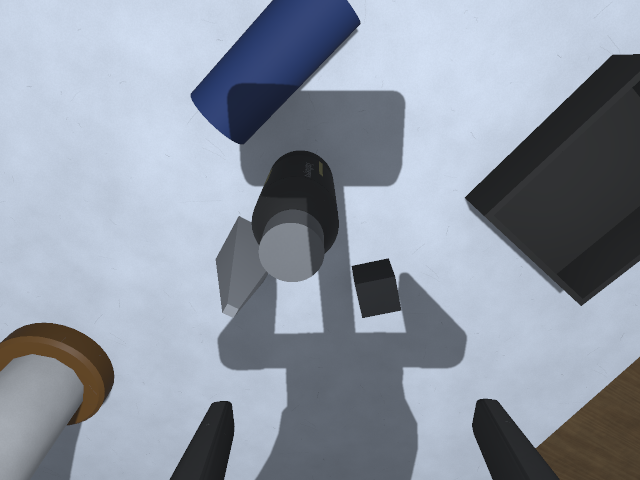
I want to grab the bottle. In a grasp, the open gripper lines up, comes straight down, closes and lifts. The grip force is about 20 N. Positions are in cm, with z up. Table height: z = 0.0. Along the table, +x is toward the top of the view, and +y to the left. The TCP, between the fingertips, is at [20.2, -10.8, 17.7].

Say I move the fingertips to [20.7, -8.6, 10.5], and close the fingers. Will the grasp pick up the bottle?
No.
